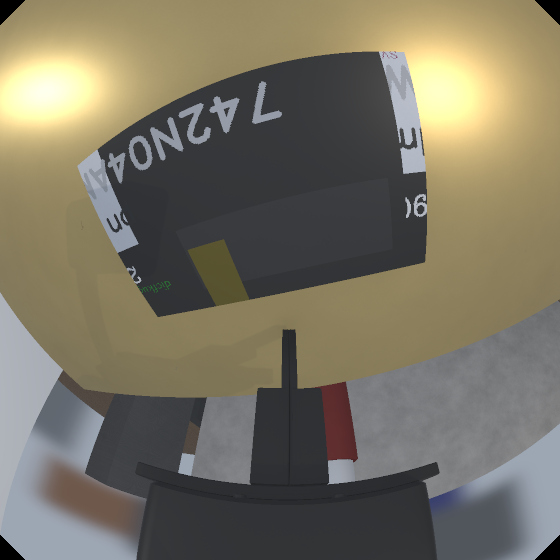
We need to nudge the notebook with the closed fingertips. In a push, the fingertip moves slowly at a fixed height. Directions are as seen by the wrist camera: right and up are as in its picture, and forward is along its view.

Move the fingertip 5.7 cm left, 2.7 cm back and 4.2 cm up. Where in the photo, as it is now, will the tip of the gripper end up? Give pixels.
[176, 259]

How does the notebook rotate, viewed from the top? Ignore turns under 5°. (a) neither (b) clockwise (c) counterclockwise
b

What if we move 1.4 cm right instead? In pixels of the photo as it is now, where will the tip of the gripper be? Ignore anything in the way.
[312, 333]
